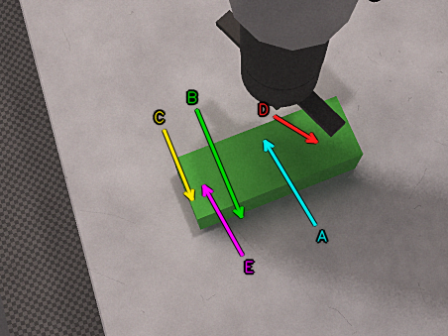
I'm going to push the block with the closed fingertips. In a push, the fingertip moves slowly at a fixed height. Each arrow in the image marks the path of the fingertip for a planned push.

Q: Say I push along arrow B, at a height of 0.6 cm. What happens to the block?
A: It slides, and turns counterclockwise by about 45° (seen from above).
